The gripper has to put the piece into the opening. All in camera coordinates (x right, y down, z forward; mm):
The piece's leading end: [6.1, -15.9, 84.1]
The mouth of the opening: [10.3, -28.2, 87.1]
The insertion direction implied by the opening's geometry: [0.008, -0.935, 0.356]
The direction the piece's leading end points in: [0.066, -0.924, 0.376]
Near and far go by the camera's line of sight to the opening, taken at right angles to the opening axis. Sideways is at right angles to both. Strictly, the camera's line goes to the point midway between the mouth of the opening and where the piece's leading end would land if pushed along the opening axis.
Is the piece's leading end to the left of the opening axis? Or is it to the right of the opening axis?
Left
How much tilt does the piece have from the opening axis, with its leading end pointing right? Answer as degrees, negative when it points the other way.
+3
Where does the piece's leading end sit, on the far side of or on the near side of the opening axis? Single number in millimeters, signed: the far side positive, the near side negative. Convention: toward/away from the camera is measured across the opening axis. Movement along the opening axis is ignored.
+1
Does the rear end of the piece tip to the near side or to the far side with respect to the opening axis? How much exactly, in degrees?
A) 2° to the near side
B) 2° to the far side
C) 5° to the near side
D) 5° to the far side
A
